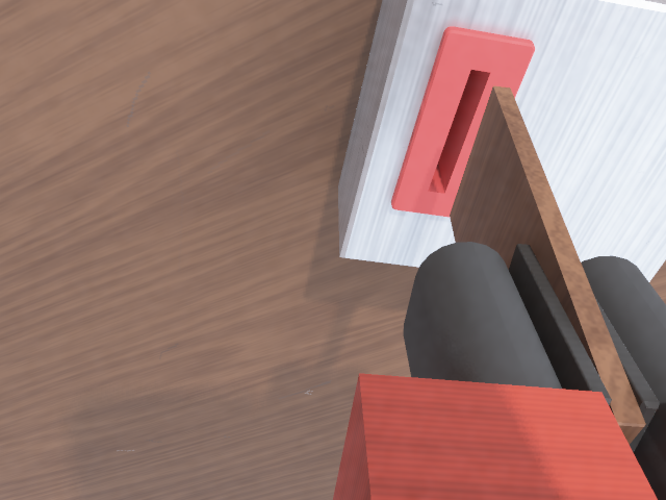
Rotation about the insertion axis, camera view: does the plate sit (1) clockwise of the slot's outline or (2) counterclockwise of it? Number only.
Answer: 2
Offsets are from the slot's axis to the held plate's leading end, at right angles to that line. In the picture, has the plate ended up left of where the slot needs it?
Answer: No
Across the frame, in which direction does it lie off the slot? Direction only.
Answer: right
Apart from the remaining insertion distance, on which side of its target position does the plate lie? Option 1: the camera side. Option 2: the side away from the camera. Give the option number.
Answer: 1
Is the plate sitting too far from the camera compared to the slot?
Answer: No
